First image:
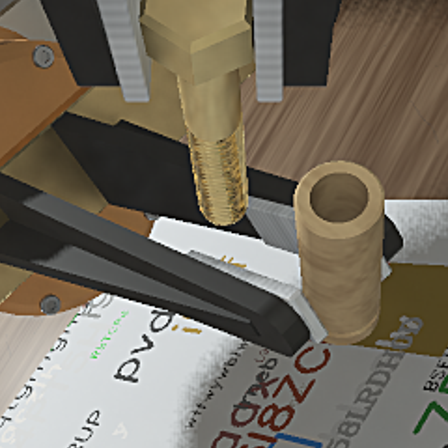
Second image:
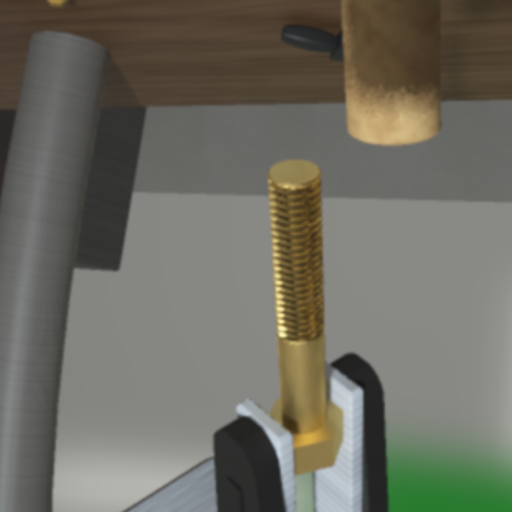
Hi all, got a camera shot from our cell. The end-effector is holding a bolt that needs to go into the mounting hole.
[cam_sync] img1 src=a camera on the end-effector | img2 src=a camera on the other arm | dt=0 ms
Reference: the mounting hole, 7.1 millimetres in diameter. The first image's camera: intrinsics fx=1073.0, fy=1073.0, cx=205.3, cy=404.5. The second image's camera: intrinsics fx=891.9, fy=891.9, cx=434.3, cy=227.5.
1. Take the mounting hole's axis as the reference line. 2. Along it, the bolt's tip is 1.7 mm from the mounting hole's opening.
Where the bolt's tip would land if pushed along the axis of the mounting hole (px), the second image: (293, 156)
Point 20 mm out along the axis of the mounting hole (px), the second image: (398, 281)

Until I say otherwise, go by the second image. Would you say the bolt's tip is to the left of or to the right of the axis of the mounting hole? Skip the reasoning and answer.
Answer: Left

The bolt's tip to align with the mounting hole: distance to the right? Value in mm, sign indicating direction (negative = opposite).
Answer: 11.5

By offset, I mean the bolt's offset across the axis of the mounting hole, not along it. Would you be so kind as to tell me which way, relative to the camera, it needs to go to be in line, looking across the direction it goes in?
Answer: Away from the camera

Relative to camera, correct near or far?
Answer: Far

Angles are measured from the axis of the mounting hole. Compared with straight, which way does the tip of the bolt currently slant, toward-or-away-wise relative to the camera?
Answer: Toward the camera

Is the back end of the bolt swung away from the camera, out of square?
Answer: Yes
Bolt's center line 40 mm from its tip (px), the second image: (304, 432)
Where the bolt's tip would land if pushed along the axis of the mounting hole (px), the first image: (225, 211)
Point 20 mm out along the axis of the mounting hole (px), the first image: (336, 93)
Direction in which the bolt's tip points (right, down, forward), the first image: [0.07, 0.22, 0.97]
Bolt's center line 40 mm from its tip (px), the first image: (200, 12)
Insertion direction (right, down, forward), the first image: [0.13, 0.36, 0.92]
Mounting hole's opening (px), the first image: (338, 197)
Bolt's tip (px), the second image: (294, 171)

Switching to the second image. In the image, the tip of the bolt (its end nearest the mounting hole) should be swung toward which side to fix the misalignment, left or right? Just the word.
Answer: left

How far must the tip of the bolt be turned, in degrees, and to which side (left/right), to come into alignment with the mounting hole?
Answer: 2 degrees, left
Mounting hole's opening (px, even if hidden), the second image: (394, 130)
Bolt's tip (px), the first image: (223, 203)

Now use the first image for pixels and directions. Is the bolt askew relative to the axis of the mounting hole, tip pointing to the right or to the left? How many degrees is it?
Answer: Left, 3 degrees

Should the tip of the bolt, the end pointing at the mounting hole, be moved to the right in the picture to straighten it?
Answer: Yes
